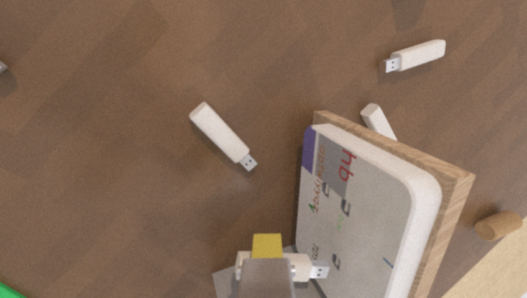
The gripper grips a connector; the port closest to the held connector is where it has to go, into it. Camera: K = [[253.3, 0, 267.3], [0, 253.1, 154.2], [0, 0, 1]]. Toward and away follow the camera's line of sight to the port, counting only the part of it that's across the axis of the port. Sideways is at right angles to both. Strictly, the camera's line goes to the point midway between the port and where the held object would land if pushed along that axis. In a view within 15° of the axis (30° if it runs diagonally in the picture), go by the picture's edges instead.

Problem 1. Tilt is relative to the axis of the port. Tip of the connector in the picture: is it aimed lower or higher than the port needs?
lower

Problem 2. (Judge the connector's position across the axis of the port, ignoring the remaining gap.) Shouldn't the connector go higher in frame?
Yes

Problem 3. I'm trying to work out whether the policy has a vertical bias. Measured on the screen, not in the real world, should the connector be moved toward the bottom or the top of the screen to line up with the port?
Top

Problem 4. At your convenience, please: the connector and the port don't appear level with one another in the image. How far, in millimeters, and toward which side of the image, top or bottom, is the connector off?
Toward the bottom, 1.9 mm
